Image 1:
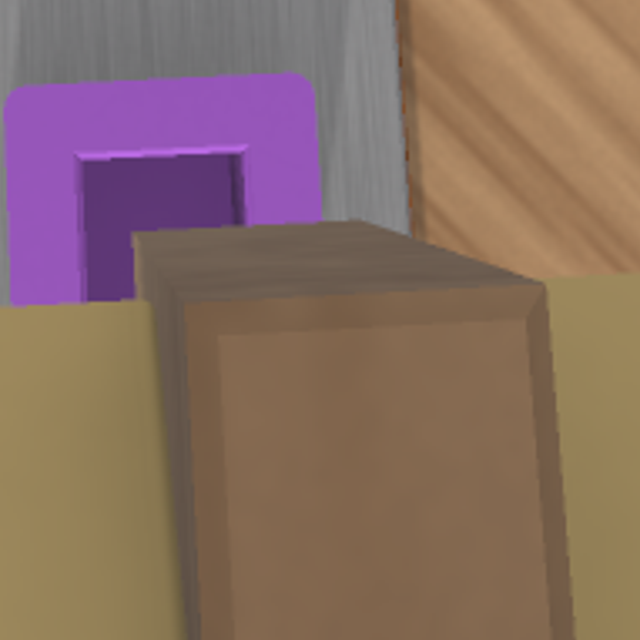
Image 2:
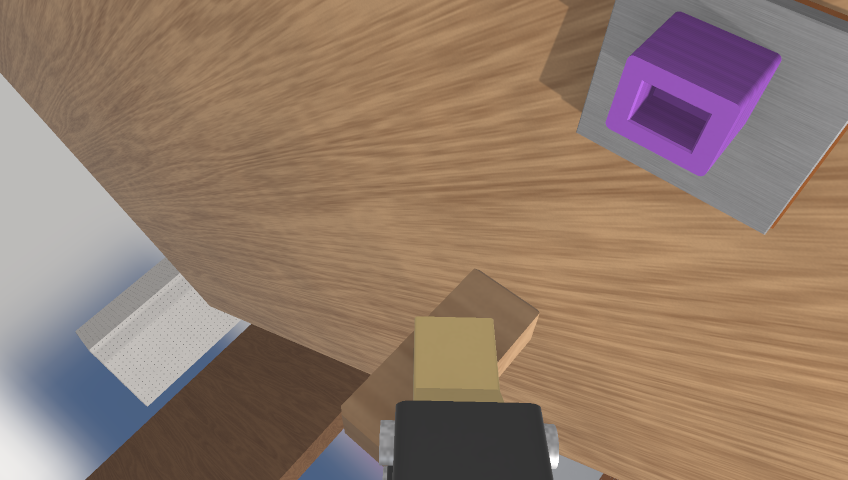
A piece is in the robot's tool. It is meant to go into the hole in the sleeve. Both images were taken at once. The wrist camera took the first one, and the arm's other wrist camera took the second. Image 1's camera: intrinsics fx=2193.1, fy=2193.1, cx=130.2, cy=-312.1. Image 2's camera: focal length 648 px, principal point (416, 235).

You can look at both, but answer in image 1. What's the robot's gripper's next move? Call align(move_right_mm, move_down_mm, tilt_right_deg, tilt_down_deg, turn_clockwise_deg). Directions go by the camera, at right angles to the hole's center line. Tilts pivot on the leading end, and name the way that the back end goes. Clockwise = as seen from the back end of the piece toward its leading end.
align(0.0, -0.5, 0, 0, 0)
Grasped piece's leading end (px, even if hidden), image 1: (255, 401)
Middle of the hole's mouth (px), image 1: (168, 273)
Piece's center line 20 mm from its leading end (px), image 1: (322, 494)
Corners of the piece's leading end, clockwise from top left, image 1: (151, 249), (340, 238), (361, 557), (167, 568)
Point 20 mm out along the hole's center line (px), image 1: (188, 299)
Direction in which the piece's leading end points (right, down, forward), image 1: [-0.04, 0.19, 0.98]
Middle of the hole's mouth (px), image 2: (667, 117)
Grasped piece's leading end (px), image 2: (505, 301)
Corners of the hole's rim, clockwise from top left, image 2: (643, 82), (709, 114), (690, 151), (629, 120)
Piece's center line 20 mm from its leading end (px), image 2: (427, 387)
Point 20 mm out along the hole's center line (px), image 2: (619, 170)
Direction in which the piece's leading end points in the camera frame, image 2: [0.65, -0.60, 0.47]
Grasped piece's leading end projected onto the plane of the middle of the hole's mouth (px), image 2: (669, 118)
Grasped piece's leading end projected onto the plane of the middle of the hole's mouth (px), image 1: (168, 281)

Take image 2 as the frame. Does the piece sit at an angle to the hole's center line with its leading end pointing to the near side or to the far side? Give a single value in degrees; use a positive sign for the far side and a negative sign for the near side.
0
